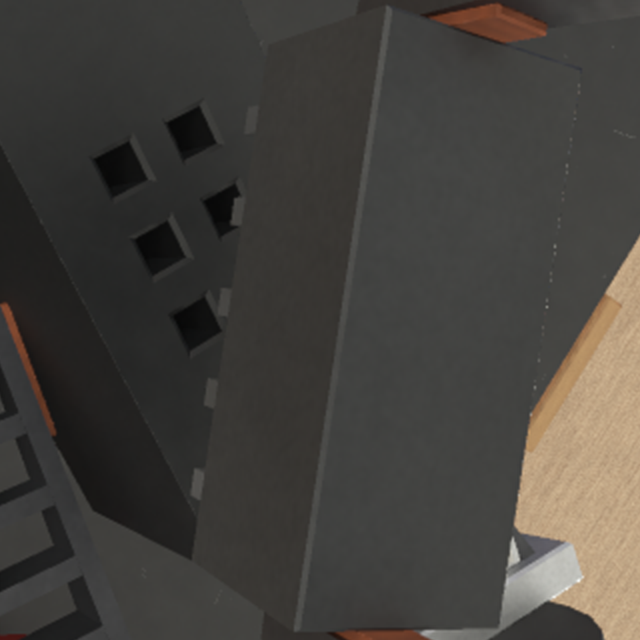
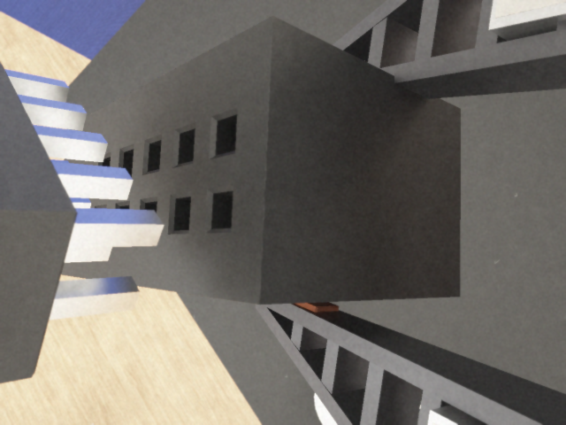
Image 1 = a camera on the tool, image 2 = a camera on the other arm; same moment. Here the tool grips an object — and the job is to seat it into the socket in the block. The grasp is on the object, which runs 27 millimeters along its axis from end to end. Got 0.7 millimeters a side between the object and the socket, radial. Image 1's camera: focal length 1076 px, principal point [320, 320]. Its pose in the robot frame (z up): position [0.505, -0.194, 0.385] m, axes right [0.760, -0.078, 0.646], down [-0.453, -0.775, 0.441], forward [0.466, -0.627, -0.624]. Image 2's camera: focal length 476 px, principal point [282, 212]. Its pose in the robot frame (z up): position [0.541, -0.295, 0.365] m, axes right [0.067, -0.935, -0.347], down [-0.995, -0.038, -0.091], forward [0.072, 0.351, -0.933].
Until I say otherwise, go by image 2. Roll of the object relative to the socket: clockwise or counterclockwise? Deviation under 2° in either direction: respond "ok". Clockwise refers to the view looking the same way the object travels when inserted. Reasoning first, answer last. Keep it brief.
Across its leading end, its midline runs from [83, 214] to [104, 138]
Matched to the socket, that would run from [93, 221] to [94, 134]
So it's rolled about 36° clockwise
Answer: Clockwise
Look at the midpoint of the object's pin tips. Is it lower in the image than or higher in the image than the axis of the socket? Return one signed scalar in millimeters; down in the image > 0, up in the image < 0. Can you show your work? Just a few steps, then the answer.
Leading end at [93, 177], socket at [149, 185]
Gap along the axis ≈ 7.3 mm
Pushed straight in, it lands at [150, 186]
Its miss has a component of 0.5 px down in the image
Scale that way ≈ 7.76 px/mm
Offset = 0.5 / 7.76 = 0.1 mm
Answer: 0.1
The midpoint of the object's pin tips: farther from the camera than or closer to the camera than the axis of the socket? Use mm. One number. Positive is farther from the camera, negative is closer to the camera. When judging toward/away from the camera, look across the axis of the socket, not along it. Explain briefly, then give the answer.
Image 2: leading end at [93, 177], socket at [149, 185]
Image 1: leading end at [271, 309], socket at [233, 303]
Let g be the gap along the axis, d the offset away from image 2's camera, and s the offset downward in image 2
s ≈ 0.1 mm
In image 2 it looks 6.4 mm out along the axis: 0.9 g + 0.44 d = 6.4
In image 1 it looks 0.4 mm across the axis (down is positive): -0.93 d + 0.37 s = 0.4
Solving: g = 7.3 mm, d = -0.4 mm
Answer: -0.4
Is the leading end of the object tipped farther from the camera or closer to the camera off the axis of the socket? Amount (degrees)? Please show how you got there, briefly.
If it were straight, the object would be seen about 70° from end-on
It's seen about 69° from end-on
Its tail end leans 70 - 69 = 1° closer to the camera, so its leading end points farther from the camera
Answer: Farther, 1°
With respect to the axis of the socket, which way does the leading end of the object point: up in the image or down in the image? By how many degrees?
Up, 4°
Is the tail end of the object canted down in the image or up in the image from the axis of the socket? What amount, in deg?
Down, 4°
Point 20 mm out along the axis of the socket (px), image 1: [349, 308]
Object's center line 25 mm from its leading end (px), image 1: [431, 332]
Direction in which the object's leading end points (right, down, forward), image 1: [-0.48, -0.07, 0.87]
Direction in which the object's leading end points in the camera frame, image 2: [0.74, 0.03, 0.68]
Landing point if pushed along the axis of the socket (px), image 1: [233, 307]
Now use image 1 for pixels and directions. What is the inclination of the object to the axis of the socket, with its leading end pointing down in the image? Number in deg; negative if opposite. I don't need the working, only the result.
-2
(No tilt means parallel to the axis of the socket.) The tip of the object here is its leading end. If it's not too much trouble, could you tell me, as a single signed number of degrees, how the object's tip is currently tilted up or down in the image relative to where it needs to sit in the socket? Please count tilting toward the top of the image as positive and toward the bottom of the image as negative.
+2°
